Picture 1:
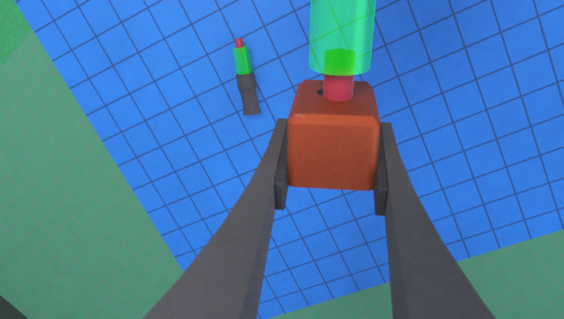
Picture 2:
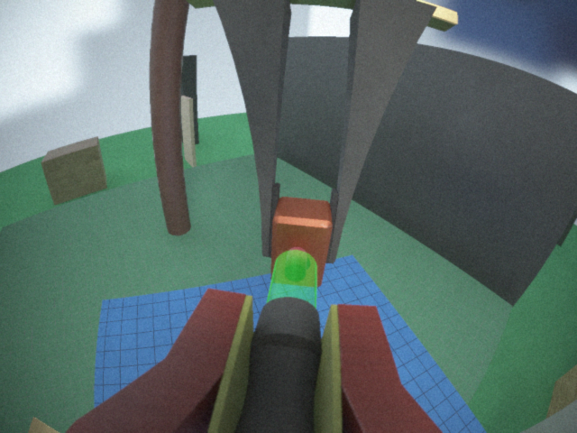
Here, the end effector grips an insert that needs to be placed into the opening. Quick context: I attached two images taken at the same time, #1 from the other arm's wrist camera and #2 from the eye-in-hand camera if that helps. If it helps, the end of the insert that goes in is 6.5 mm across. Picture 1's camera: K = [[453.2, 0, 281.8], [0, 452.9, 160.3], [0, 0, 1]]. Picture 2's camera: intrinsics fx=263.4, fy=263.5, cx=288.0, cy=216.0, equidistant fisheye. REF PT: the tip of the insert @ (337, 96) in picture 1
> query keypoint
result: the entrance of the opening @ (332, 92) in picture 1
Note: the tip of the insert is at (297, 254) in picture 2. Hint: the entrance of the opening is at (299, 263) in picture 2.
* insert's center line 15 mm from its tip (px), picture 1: (341, 26)
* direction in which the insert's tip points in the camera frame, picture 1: [0.00, 0.88, 0.47]
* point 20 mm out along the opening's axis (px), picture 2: (295, 308)
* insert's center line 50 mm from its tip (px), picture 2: (279, 402)
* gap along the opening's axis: 0.3 mm
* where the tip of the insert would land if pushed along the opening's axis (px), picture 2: (297, 254)
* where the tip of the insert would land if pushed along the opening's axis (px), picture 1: (337, 97)
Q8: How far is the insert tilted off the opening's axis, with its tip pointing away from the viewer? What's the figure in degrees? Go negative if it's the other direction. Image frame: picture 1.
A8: +2
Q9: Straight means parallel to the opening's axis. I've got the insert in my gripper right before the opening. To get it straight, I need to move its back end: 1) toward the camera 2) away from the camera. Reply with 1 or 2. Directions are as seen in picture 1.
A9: 2
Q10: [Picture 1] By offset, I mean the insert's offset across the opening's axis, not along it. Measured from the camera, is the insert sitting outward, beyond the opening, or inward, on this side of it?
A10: Inward
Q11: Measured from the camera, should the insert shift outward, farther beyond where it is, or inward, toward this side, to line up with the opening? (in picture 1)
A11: Outward
